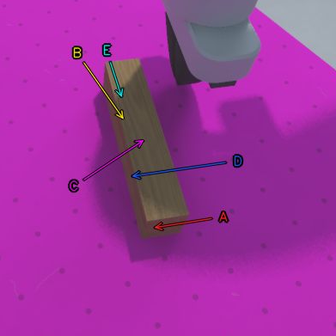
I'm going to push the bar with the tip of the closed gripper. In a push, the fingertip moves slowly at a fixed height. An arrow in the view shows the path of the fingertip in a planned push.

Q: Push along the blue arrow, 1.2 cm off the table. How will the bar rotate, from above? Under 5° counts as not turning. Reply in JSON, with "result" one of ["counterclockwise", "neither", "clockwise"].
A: {"result": "clockwise"}

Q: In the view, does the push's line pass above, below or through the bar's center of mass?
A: Below it

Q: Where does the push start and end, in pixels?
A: From (225, 162) to (132, 176)
